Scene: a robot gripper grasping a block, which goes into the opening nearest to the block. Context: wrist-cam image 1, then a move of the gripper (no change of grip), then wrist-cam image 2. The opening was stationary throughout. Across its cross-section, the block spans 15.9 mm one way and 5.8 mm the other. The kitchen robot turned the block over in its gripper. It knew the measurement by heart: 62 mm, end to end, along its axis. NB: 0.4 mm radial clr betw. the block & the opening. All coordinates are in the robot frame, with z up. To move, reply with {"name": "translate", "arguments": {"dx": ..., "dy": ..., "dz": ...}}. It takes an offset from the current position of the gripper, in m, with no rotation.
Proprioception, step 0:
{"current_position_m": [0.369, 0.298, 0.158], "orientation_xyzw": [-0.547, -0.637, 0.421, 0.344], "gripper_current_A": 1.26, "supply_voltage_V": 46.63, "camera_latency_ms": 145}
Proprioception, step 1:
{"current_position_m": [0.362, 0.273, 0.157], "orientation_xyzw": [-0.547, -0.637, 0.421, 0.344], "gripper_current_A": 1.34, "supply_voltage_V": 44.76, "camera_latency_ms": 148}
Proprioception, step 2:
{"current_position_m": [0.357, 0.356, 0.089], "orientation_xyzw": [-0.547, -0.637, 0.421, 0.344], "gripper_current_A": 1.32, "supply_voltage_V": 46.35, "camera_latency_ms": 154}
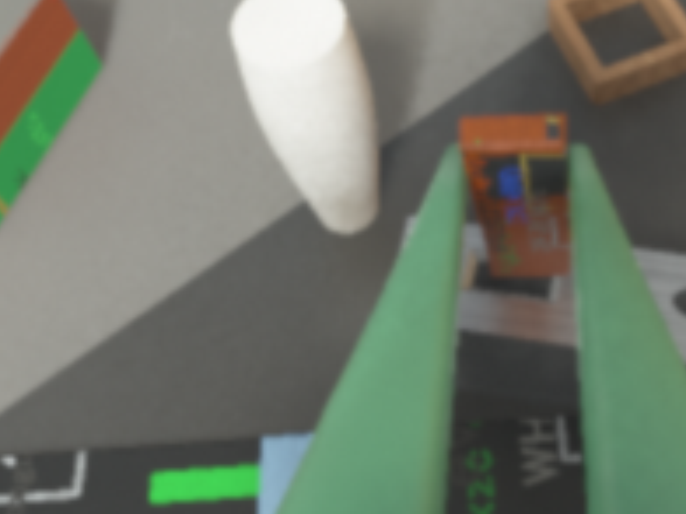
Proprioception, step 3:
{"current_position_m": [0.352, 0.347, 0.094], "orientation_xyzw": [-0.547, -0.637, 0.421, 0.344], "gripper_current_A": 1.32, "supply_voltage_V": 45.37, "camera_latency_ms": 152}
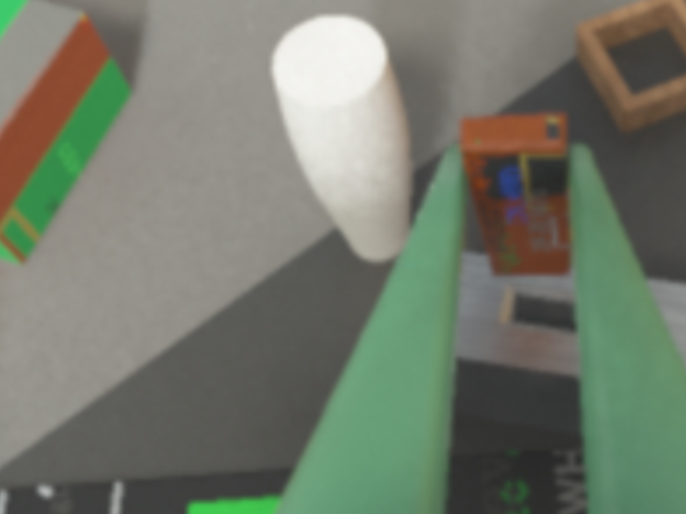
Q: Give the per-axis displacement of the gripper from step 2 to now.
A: [-0.005, -0.009, 0.005]
